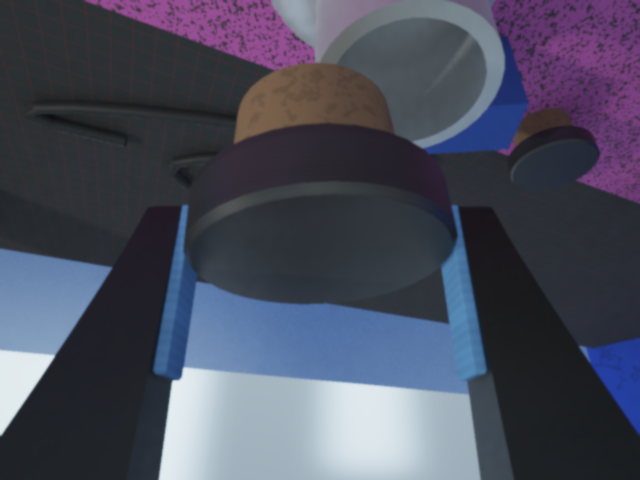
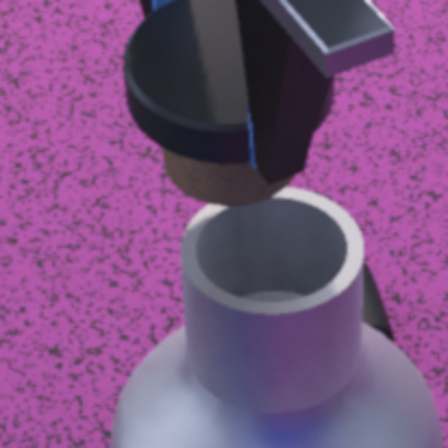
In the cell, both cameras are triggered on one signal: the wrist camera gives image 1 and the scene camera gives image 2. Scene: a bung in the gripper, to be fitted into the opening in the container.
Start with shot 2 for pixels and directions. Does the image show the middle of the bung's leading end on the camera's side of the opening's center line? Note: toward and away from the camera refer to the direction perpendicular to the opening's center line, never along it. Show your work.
Shot 2: leading end at [232, 156], opening at [271, 247]
Shot 1: leading end at [313, 125], opening at [405, 90]
Let g be the gap along the axis, d the offset away from shot 2's camera, and s the offset to the right in shot 2
s ≈ -7.4 mm
In shot 2 it looks 18.6 mm out along the axis: 0.72 g + 0.69 d + 0.01 s = 18.6
In shot 1 it looks 2.9 mm out along the axis: 0.67 g - 0.49 d - 0.56 s = 2.9
Solving: g = 10.2 mm, d = 16.4 mm
Answer: no
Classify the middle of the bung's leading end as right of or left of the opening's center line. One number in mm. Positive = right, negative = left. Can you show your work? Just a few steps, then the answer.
Leading end at [232, 156], opening at [271, 247]
Gap along the axis ≈ 10.1 mm
Pushed straight in, it lands at [233, 193]
Its miss has a component of 36.7 px left
Scale that way ≈ 4.93 px/mm
Offset = 36.7 / 4.93 = 7.4 mm
Answer: -7.4
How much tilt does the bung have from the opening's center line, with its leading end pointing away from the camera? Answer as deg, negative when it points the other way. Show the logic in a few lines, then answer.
If it were straight, the bung would be seen about 49° from end-on
It's seen about 45° from end-on
Its rear end leans 49 - 45 = 4° towards the camera, so its leading end points away from the camera
Answer: +4
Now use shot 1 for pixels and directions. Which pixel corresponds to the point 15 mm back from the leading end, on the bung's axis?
[317, 192]
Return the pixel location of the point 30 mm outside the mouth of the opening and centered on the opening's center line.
[420, 219]
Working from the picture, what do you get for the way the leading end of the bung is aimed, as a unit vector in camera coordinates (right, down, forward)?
[-0.05, -0.89, 0.45]
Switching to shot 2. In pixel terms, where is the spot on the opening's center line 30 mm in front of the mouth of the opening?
[269, 133]
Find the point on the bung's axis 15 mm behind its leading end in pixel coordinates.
[230, 103]
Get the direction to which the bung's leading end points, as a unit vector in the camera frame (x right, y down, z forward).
[0.03, 0.74, 0.67]
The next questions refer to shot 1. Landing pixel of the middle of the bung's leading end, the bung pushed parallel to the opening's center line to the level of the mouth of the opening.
[315, 87]
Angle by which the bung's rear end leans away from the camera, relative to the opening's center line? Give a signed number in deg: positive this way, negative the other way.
+2
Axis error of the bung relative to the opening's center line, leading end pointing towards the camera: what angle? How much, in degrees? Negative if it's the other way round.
+2
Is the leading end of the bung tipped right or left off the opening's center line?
left
